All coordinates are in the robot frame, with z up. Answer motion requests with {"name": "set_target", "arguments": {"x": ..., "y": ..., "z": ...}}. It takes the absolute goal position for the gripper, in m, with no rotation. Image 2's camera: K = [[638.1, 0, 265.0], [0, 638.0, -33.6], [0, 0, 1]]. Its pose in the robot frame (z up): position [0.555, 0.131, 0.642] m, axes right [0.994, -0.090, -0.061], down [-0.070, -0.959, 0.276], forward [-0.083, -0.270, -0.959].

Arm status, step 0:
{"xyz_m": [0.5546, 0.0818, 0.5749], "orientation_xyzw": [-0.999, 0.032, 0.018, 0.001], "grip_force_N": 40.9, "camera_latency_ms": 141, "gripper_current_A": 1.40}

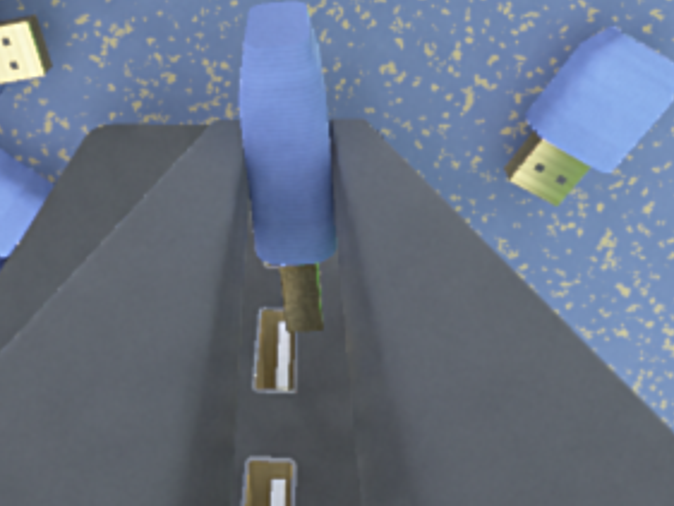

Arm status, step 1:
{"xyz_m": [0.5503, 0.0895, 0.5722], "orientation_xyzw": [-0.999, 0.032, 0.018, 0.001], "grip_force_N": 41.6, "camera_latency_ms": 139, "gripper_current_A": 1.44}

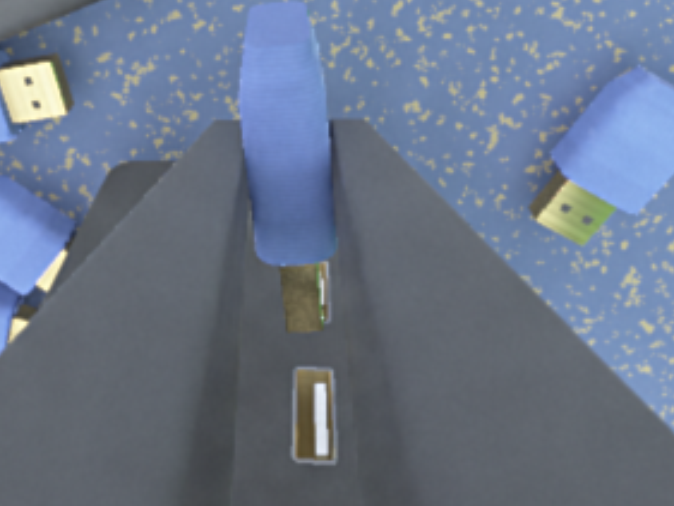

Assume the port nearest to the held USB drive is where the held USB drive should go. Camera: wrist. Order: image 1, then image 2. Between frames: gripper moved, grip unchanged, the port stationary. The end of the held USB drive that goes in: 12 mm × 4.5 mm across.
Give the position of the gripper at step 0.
[0.5546, 0.0818, 0.5749]
